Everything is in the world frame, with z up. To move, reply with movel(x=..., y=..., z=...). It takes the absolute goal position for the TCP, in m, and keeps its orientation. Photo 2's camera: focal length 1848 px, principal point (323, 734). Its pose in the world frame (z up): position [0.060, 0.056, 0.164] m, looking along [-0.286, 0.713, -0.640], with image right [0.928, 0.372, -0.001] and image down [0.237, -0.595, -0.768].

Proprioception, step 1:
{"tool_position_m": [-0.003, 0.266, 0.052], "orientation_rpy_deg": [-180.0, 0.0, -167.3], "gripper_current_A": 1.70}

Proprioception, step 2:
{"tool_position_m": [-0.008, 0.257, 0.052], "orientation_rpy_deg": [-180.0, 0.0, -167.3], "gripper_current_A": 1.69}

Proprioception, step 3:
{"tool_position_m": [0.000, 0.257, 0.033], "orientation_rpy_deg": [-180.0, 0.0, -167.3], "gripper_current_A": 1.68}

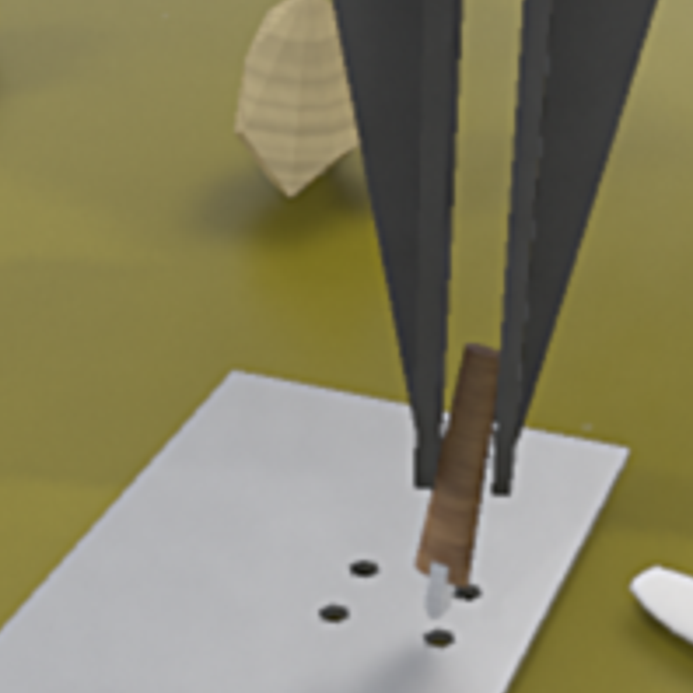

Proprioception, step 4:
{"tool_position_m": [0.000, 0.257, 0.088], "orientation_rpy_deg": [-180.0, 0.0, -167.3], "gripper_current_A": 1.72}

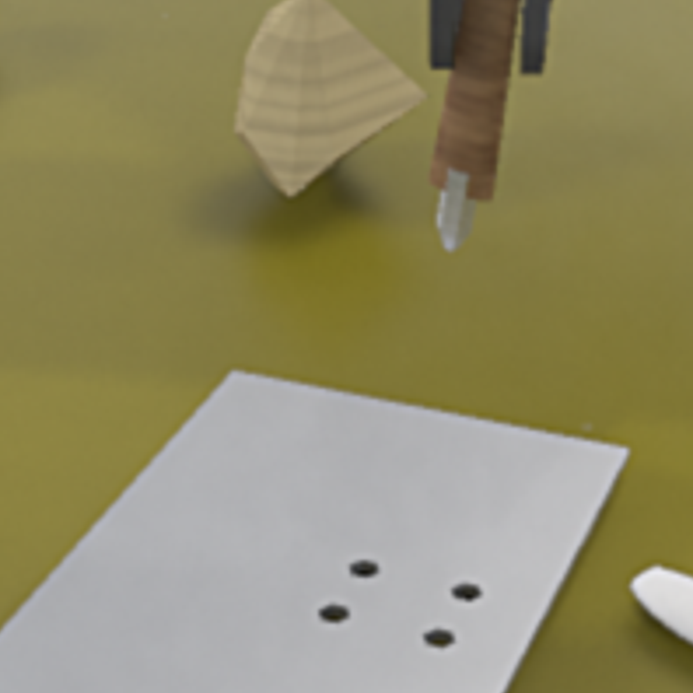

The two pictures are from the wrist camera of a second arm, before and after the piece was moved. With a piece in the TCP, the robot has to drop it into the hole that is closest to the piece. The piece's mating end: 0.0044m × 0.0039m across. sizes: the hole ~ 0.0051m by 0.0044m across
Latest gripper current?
1.72 A
